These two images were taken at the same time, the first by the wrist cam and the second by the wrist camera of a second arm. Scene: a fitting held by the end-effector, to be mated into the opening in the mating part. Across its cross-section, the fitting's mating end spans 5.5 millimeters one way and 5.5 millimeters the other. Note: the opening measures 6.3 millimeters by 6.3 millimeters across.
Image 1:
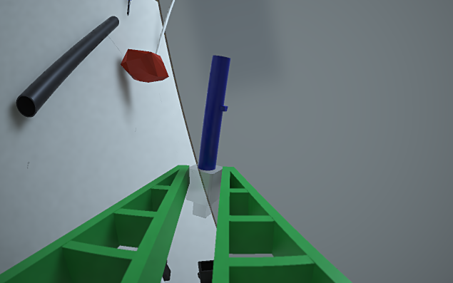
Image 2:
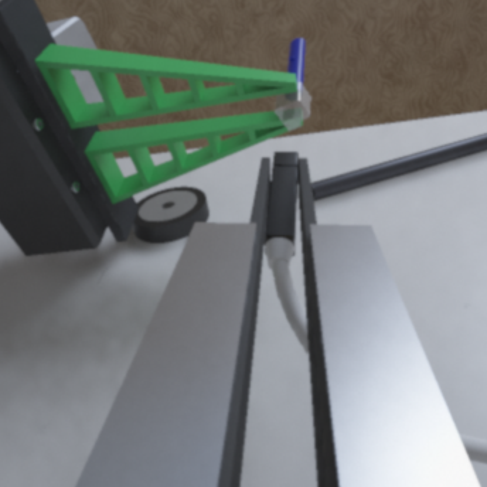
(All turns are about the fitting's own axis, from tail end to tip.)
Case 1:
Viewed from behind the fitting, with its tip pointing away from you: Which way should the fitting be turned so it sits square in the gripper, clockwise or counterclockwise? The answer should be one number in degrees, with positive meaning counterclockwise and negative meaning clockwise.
+20.7
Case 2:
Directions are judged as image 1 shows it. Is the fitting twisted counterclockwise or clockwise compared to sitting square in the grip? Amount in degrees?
clockwise, 20.7°
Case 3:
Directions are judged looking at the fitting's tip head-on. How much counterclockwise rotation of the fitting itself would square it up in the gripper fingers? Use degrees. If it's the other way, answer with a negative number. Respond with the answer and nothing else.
-20.7
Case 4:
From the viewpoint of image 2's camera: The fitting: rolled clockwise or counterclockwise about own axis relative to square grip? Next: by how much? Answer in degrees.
counterclockwise, 20.7°
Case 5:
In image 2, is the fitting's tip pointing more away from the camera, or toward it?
toward
